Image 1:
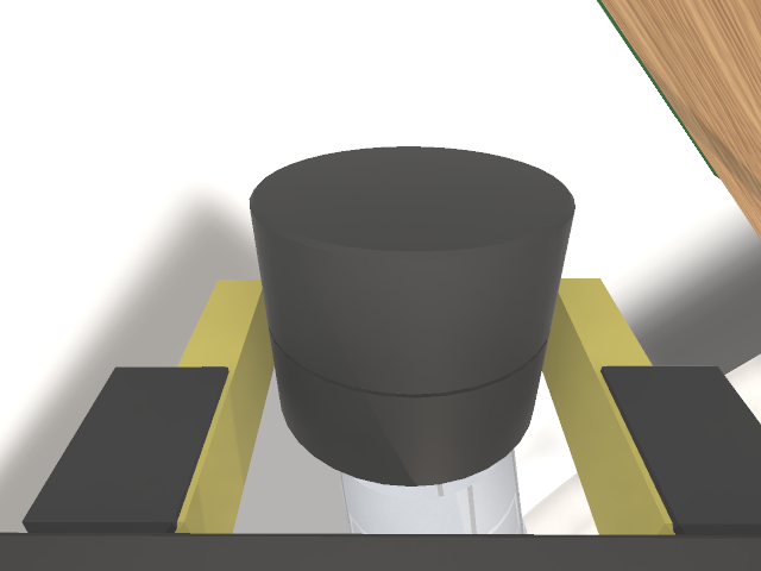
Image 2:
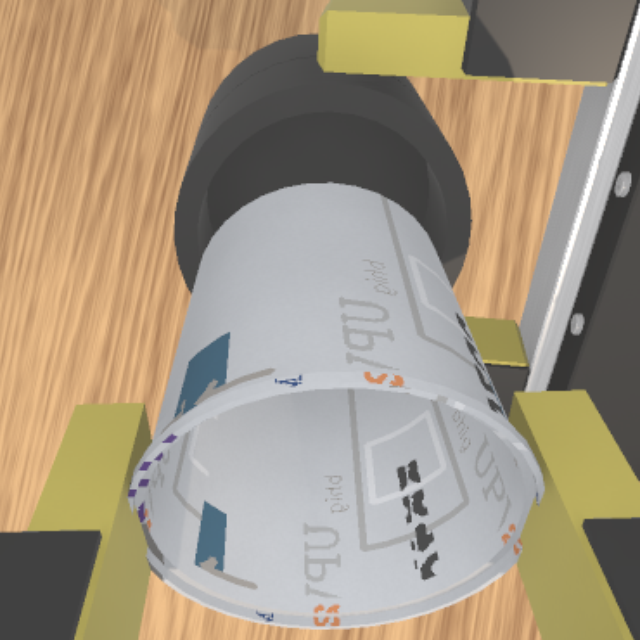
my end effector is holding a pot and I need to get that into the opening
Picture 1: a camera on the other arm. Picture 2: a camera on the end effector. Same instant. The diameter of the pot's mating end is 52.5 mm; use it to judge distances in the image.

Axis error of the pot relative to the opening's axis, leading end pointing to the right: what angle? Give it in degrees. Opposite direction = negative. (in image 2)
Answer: 1
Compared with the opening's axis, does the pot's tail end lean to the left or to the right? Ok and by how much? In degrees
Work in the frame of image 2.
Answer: 1 deg left
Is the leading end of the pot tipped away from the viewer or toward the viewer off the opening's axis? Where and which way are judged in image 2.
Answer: Toward
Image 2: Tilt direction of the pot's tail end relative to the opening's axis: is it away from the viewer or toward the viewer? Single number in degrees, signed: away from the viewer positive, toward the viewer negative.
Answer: 8
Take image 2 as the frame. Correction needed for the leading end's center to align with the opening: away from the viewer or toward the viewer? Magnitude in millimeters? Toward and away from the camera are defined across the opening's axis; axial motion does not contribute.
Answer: 4.4 mm toward
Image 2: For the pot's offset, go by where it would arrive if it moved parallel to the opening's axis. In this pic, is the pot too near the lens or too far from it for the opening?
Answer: Too far
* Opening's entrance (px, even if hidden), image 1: (405, 379)
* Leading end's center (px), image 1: (419, 420)
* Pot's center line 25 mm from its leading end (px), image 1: (428, 476)
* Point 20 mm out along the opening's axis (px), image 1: (404, 430)
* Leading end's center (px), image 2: (317, 296)
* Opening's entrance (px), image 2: (321, 242)
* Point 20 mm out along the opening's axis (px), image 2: (325, 282)
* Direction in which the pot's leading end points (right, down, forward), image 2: [0.00, -0.72, 0.70]
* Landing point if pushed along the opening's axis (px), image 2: (315, 260)
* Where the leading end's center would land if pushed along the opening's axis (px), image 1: (421, 376)
